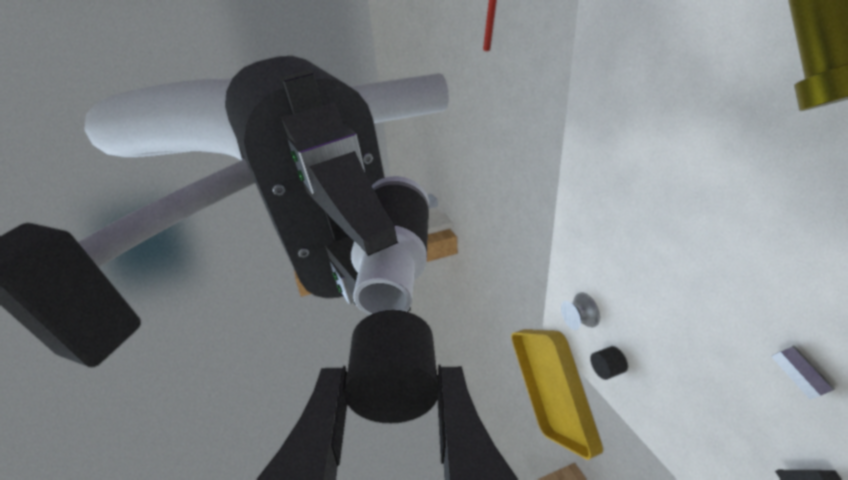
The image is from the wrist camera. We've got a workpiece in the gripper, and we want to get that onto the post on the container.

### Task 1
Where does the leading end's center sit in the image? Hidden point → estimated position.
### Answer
(392, 339)
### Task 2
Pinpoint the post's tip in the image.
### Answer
(382, 299)
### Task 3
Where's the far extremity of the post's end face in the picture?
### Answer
(380, 318)
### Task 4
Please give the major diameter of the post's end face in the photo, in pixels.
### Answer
59
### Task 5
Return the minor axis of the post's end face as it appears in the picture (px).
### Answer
39
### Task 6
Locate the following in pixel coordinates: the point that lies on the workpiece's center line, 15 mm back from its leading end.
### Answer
(392, 378)
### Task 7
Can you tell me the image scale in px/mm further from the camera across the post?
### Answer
2.0
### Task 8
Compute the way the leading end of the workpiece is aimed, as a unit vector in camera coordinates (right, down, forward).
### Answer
[-0.05, -0.53, 0.85]
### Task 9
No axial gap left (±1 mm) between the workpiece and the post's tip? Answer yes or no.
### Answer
No
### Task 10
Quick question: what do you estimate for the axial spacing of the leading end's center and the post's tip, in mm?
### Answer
12.0
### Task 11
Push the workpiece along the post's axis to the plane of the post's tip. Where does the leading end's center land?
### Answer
(396, 310)
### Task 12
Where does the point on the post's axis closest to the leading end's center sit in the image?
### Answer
(377, 329)
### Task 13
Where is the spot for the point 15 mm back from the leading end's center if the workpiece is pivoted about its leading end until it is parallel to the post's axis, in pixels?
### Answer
(387, 382)
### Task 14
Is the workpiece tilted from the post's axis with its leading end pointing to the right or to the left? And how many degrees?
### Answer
4° left
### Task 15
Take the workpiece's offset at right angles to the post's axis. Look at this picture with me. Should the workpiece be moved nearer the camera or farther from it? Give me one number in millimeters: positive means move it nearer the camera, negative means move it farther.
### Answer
+4.4 mm
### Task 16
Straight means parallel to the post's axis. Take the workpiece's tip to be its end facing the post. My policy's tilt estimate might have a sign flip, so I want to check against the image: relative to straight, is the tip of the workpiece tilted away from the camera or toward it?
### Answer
The tip is tilted away from the camera.
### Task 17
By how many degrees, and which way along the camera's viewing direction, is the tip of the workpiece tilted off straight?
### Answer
8° away from the camera
